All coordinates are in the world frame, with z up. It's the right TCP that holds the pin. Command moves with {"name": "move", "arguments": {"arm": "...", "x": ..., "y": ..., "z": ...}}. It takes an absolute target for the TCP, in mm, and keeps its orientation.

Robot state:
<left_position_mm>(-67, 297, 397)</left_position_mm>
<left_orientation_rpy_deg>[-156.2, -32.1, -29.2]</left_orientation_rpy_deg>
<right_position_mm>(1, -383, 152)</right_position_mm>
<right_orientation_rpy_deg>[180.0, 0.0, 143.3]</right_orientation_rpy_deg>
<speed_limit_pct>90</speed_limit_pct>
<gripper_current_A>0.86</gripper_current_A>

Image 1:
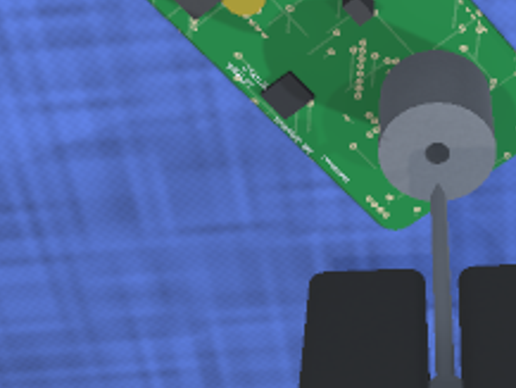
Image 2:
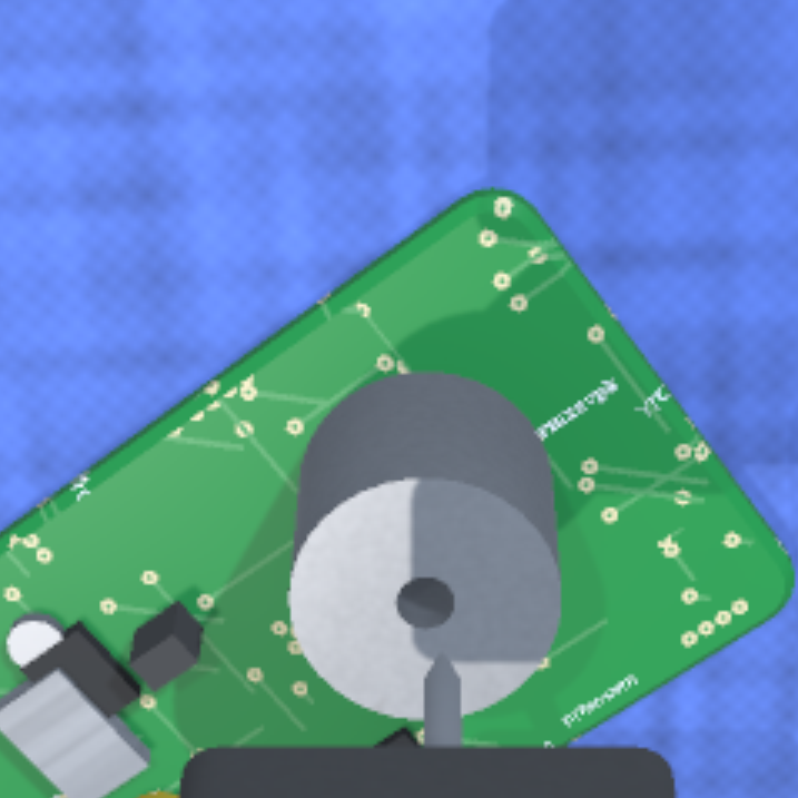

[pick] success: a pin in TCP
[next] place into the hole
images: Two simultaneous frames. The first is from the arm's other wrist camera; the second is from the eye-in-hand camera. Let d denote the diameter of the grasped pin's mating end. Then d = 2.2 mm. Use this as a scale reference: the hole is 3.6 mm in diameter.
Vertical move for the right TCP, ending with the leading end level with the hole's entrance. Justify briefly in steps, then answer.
Now at (1, -383, 152)
Move by (0, 0, -6)
x: 1 + 0 = 1
y: -383 + 0 = -383
z: 152 - 6 = 146
Final answer: {"name": "move", "arguments": {"arm": "right", "x": 1, "y": -383, "z": 146}}
